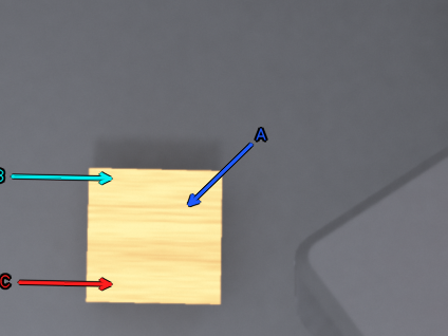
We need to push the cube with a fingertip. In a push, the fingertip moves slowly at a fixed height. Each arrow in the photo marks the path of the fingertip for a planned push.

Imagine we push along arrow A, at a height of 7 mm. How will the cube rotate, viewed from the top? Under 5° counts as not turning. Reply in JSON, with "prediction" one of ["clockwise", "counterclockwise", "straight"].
{"prediction": "straight"}
